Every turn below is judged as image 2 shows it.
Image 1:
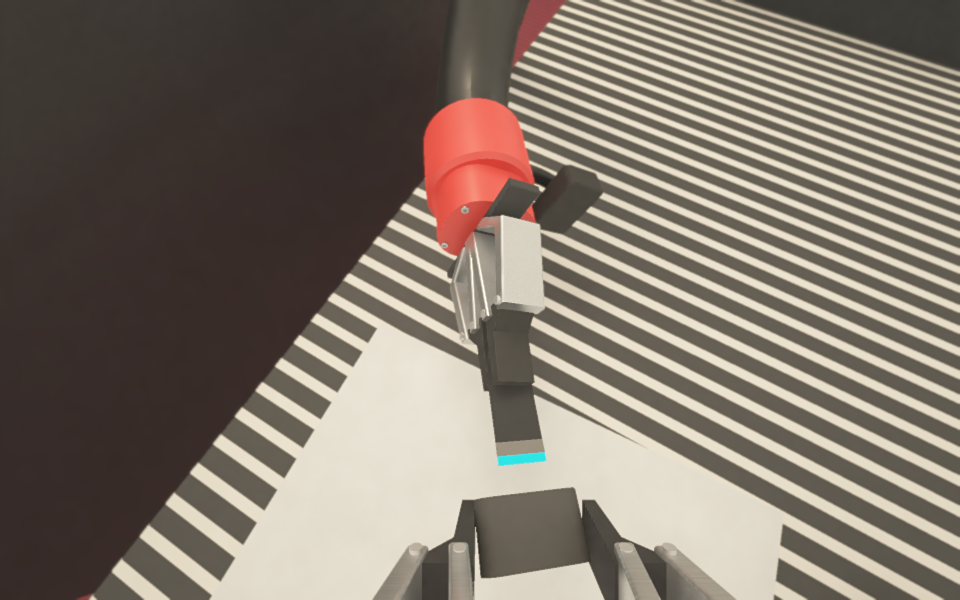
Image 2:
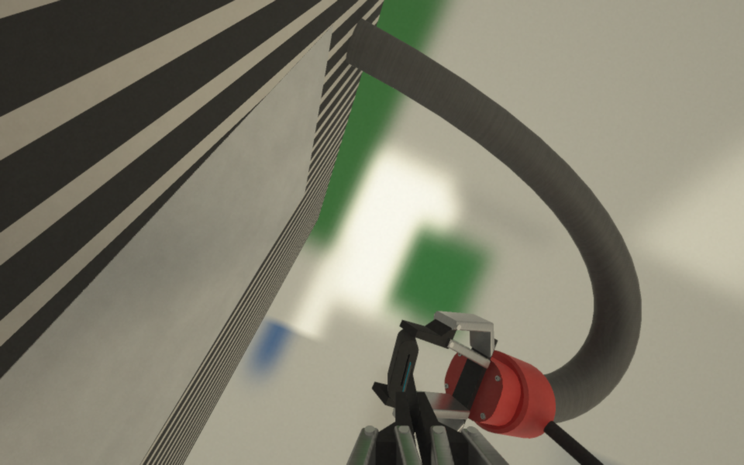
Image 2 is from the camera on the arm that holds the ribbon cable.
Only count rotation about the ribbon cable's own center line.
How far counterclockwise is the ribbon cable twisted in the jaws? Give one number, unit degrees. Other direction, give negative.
-14
